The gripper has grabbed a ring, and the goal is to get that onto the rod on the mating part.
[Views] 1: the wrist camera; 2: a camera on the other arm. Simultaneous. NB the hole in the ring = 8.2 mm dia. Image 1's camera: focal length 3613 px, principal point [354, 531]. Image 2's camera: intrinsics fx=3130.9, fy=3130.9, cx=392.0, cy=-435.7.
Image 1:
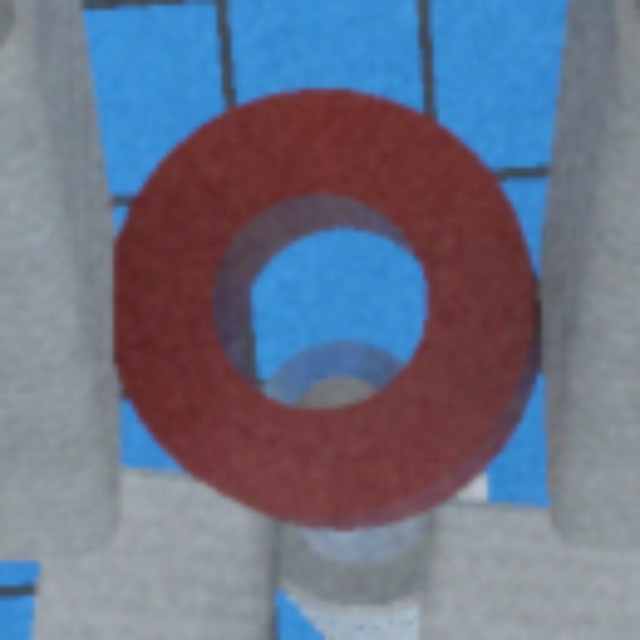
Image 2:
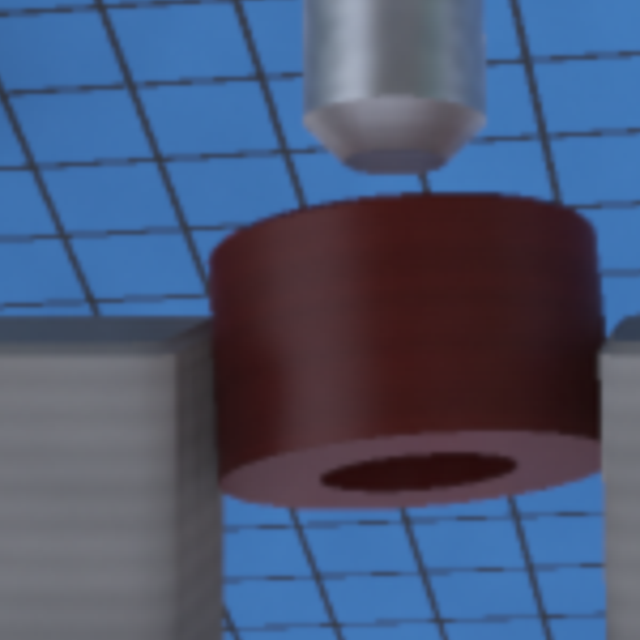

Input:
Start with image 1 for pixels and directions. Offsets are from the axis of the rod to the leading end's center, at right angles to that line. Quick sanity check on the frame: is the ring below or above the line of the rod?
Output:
Above
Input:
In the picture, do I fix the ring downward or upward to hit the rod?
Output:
Fix it downward in the picture.
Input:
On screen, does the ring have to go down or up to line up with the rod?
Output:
Down
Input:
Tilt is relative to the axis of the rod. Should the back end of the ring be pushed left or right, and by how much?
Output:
Right, 4°
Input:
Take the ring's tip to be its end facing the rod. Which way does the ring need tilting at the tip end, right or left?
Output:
Left
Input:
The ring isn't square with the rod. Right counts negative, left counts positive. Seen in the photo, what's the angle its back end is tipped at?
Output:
4°
